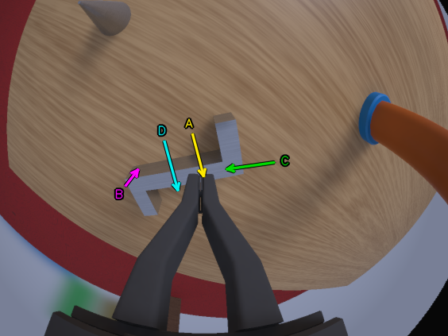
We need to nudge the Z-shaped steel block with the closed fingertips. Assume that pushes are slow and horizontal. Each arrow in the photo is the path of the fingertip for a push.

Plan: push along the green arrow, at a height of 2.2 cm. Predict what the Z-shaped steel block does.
It slides along with almost no turn.
